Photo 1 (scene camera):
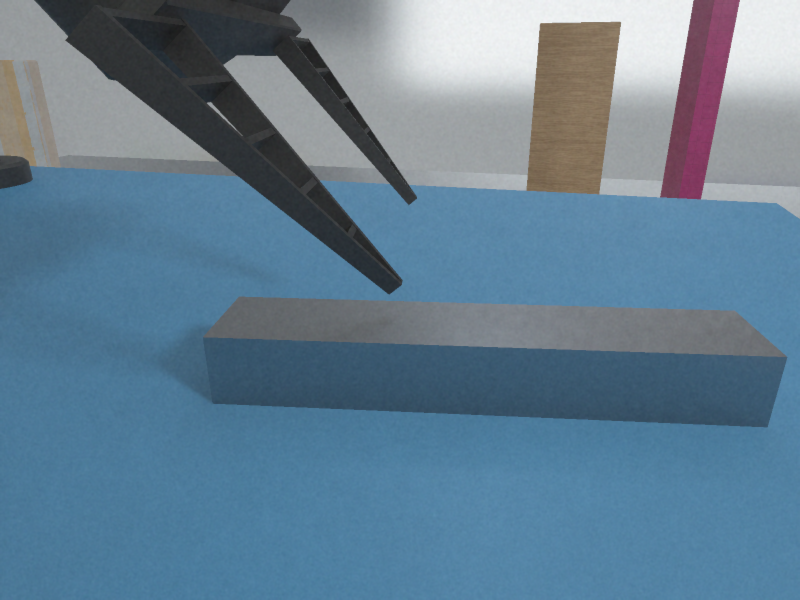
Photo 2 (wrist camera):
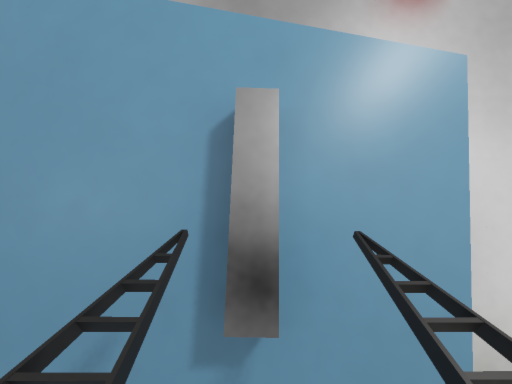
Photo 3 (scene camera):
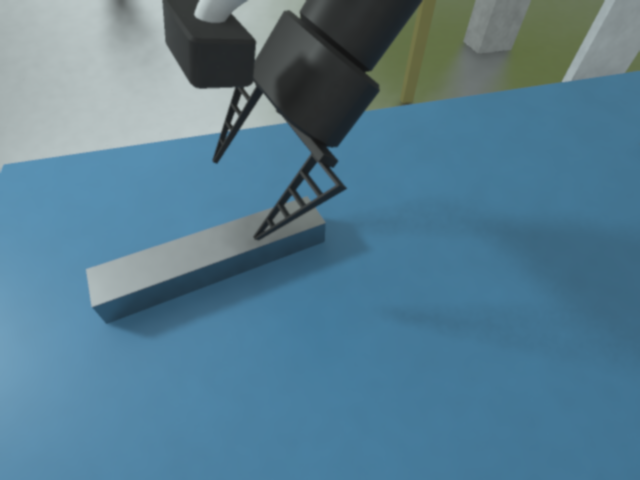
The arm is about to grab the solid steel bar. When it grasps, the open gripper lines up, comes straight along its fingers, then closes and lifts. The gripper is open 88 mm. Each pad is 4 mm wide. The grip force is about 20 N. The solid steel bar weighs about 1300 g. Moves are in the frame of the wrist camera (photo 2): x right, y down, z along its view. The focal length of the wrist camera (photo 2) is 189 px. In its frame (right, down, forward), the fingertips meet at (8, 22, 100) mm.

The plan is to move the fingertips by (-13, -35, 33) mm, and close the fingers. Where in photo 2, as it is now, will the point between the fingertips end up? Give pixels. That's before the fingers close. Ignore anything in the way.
(248, 173)

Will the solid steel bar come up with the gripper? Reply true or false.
false
